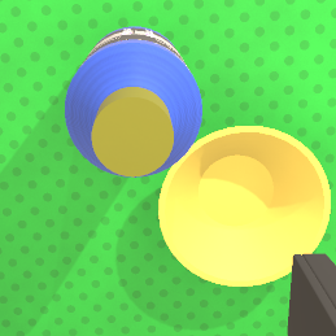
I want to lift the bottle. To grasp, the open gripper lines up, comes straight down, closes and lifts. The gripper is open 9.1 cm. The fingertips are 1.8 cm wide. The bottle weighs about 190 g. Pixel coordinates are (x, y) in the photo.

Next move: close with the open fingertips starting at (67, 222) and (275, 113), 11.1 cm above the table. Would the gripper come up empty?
Yes
